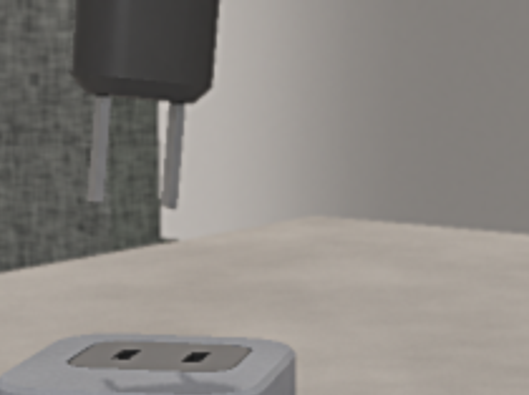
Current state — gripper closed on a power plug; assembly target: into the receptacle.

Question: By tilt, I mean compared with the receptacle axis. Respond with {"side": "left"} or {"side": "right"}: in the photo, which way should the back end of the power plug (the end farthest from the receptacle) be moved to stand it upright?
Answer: {"side": "left"}
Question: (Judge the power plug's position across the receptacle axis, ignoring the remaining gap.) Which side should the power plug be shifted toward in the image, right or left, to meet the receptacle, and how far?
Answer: Right, 4 mm
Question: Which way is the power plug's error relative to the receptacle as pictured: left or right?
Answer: Left
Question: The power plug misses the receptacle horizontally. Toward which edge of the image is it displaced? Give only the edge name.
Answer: left
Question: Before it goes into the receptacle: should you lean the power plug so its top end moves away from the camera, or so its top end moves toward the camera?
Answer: toward
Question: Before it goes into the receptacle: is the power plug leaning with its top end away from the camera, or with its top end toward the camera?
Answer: away
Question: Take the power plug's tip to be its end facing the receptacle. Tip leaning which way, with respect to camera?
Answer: Toward the camera.
